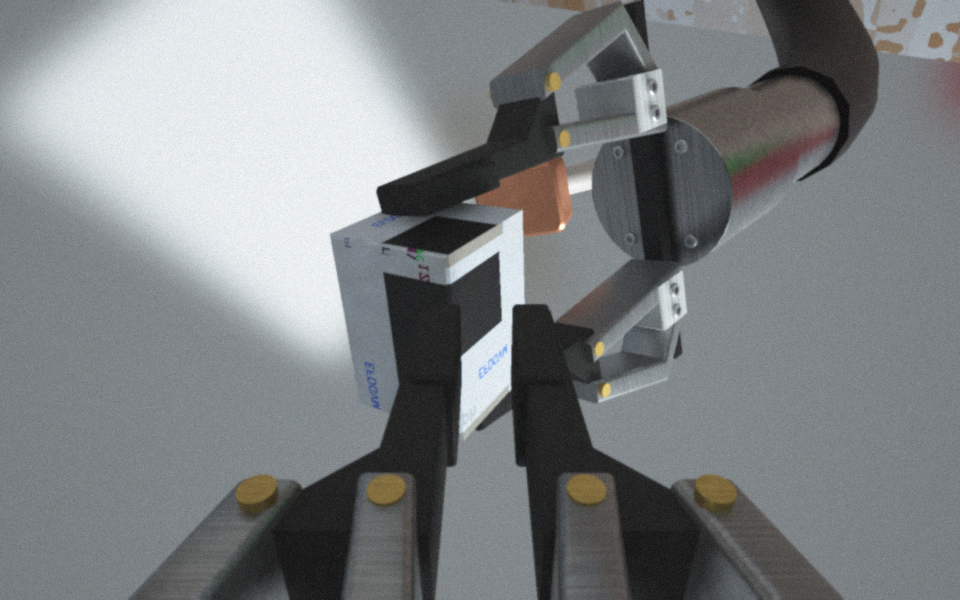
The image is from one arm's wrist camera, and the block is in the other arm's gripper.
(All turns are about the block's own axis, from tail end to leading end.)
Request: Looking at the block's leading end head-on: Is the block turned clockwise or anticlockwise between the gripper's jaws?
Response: Clockwise
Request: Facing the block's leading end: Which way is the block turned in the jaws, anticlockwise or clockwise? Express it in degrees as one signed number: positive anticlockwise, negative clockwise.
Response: -11
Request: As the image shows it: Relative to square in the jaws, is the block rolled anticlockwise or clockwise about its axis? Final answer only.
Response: Clockwise
